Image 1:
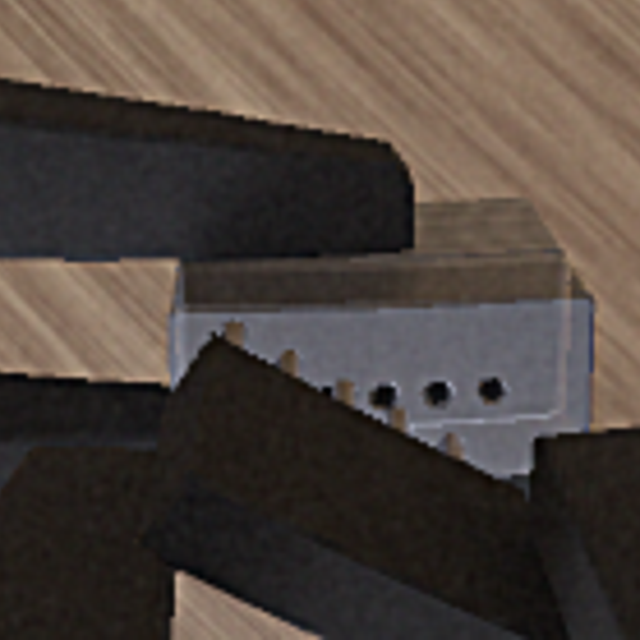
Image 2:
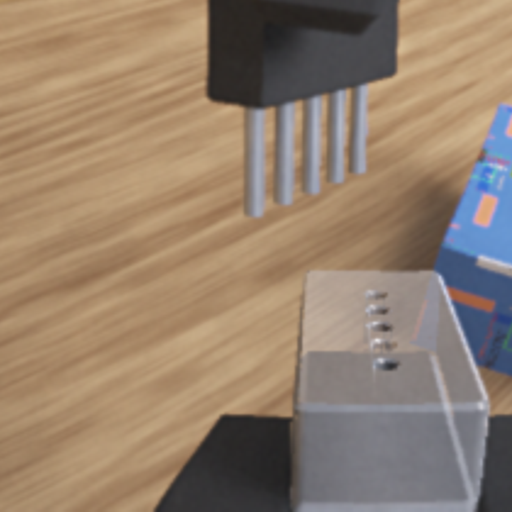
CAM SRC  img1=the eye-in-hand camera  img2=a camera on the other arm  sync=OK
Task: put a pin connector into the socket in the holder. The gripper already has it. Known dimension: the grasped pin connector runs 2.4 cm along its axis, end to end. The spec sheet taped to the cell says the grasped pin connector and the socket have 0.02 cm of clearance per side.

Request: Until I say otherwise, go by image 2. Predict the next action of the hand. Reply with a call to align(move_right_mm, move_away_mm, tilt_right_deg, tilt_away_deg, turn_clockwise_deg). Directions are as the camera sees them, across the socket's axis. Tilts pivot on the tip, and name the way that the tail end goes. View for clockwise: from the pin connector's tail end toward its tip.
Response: align(5.8, 3.5, 0, 2, -31)
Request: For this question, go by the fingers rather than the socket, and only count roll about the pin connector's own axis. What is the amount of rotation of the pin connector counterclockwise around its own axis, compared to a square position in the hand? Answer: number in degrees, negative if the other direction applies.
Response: -31.4
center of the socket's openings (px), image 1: [383, 396]
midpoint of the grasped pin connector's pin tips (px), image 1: [343, 389]
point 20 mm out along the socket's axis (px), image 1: [414, 540]
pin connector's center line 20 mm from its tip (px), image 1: [355, 559]
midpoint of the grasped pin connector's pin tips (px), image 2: [309, 191]
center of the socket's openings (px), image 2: [380, 326]
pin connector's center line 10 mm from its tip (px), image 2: [312, 58]
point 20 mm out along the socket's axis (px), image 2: [390, 87]
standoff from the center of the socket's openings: 12.5 mm
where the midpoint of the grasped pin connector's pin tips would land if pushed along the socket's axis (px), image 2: [306, 341]
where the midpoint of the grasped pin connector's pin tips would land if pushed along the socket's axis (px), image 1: [332, 314]
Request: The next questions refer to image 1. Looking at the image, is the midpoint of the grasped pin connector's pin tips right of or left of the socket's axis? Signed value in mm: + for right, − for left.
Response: -2.3
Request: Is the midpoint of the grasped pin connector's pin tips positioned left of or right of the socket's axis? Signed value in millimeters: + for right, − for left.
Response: -2.3
